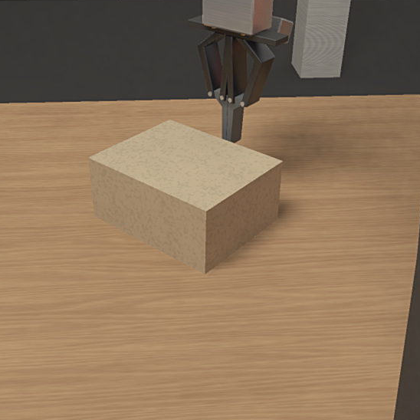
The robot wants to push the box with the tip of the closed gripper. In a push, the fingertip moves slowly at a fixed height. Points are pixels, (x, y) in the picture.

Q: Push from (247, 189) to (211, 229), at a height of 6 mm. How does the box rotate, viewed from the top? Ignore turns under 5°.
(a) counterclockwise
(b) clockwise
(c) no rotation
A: b
